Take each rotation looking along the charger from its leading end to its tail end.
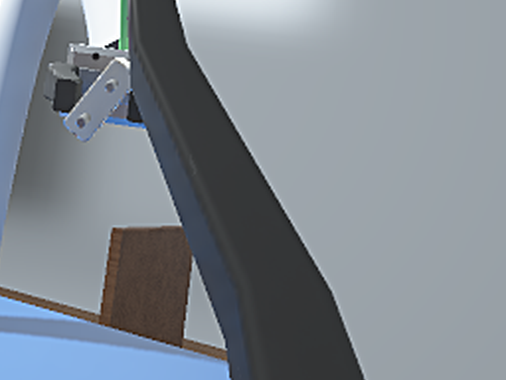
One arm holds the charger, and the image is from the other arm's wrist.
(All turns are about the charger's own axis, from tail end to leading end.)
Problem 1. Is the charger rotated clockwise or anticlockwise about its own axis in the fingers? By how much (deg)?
32° clockwise

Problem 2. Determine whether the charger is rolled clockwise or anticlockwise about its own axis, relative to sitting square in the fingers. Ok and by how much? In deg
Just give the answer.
32° clockwise

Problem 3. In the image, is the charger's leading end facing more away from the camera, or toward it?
toward
